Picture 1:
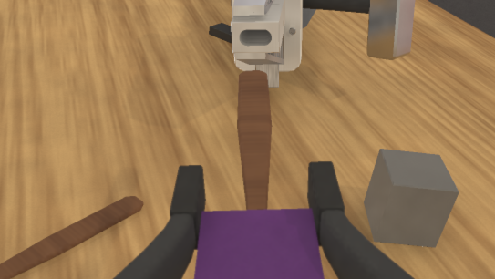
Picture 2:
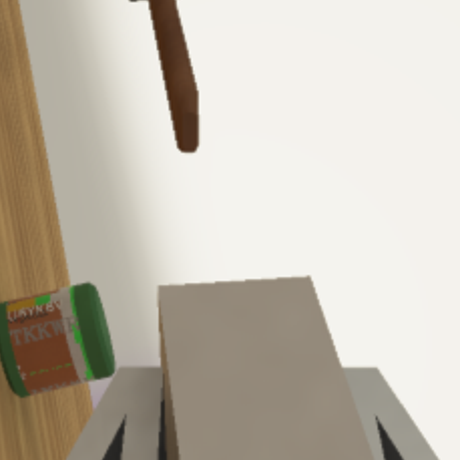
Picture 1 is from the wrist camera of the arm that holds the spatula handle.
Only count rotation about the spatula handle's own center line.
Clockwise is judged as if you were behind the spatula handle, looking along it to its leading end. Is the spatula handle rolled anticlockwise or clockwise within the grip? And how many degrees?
0°
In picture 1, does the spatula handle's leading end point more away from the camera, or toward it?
Away
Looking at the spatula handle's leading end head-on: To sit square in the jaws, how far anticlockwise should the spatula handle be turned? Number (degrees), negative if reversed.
0
